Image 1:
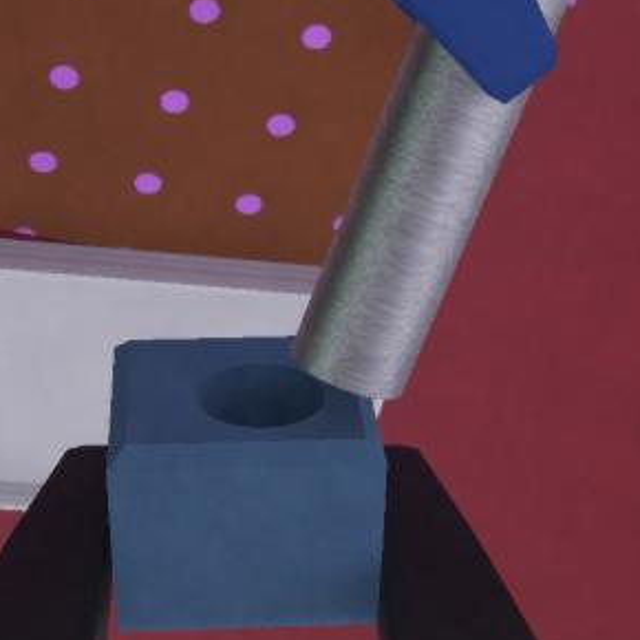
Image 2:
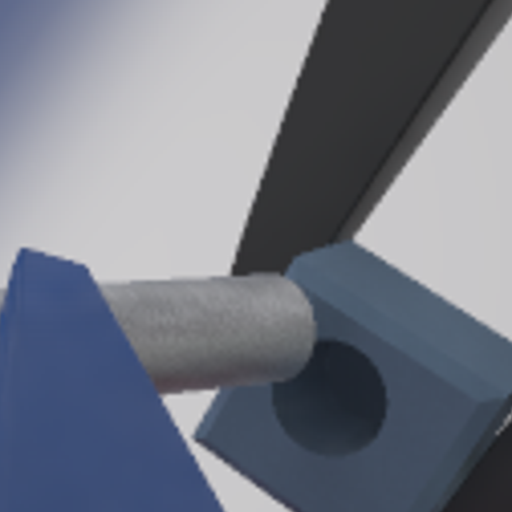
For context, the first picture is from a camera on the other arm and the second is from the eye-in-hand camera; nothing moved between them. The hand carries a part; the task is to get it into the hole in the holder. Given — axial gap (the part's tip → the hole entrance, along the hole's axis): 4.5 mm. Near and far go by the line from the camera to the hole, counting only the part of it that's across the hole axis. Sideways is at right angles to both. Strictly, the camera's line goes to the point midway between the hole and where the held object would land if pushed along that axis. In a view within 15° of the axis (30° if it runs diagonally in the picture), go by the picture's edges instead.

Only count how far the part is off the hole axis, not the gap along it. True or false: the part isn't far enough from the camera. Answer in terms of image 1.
True
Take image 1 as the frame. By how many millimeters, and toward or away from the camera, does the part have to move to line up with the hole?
4 mm away from the camera.
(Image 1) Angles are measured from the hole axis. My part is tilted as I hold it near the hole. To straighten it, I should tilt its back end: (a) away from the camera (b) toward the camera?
b
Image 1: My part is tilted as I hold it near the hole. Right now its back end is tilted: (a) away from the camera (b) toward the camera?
a
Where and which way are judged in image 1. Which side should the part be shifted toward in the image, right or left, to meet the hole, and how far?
Left, 7 mm
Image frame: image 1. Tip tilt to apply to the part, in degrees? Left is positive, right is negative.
-20°
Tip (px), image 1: [345, 371]
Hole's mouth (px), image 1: [261, 394]
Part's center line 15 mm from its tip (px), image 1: [413, 206]
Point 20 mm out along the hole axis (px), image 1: [261, 181]
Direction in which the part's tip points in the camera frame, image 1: [-0.34, 0.86, 0.38]
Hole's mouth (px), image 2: [328, 398]
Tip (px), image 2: [273, 327]
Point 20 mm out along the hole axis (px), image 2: [250, 444]
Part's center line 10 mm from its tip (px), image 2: [197, 334]
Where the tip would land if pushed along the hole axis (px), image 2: [290, 320]
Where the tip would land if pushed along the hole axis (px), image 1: [344, 417]
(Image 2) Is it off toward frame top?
Yes
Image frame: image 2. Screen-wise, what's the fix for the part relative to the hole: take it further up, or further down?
Take it further down on the screen.
